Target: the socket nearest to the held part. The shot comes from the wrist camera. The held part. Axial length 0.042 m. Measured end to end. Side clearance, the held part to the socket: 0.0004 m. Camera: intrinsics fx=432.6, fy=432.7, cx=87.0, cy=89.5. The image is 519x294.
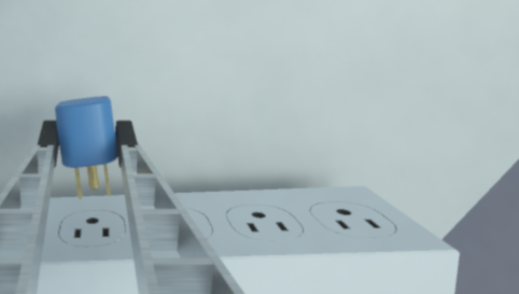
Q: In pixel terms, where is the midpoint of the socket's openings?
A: [92, 227]
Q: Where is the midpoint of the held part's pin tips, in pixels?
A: [94, 191]
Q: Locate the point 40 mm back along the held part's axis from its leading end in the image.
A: [83, 105]
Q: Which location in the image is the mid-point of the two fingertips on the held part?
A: [87, 131]
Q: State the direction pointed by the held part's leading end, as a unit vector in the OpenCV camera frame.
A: [0.13, 0.99, 0.06]
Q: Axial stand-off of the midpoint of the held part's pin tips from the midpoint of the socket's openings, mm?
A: 17.3 mm
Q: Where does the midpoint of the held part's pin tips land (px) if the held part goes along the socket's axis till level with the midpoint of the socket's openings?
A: [96, 226]
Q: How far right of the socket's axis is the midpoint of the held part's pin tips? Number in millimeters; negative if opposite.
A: +2.1
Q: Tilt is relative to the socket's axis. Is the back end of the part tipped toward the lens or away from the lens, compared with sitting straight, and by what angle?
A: Away from the lens, 8°
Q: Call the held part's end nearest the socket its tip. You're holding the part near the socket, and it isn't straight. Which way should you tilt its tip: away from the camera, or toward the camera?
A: away
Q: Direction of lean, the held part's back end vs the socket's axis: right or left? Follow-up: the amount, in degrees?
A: left, 4°
